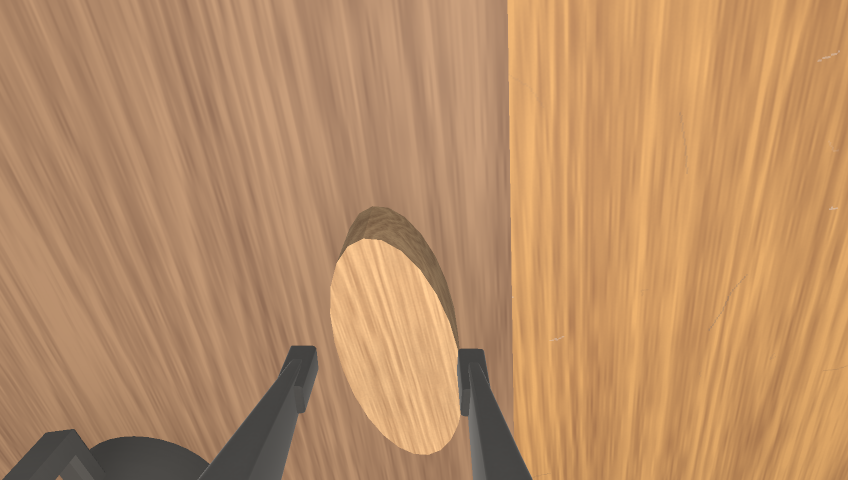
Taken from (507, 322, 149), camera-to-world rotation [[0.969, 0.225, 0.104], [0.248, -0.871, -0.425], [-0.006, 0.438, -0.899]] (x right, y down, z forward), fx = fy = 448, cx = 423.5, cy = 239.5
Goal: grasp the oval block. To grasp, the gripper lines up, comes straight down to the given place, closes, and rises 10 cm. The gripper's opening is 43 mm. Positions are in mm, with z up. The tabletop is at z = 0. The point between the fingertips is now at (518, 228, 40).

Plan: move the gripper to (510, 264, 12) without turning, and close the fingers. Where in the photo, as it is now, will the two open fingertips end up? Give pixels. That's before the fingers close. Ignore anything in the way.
(327, 212) and (458, 215)

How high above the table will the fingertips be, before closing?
12 mm

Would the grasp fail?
Yes.
